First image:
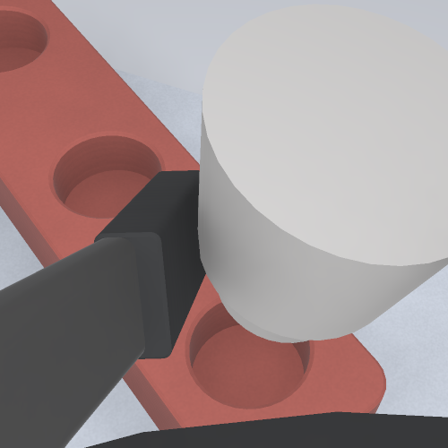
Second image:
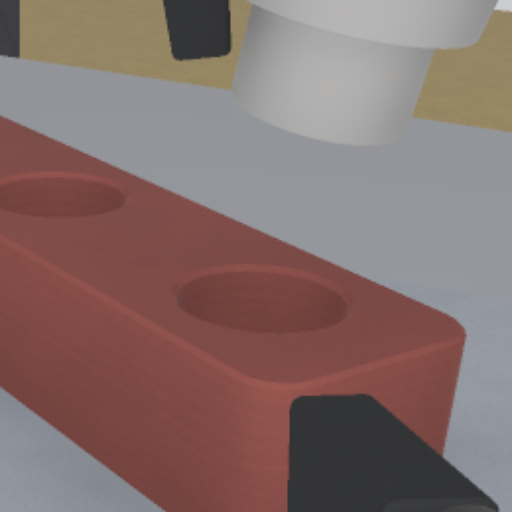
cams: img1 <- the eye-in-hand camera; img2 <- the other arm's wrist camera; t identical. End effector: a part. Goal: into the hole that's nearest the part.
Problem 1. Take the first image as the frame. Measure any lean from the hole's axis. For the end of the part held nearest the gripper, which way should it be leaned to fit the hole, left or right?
left
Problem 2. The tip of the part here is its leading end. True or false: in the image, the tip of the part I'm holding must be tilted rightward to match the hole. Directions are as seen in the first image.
True
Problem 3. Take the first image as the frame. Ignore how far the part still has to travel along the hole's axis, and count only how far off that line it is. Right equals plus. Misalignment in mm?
5.5 mm
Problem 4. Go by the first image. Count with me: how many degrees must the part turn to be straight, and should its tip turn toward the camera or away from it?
3 degrees, toward the camera.
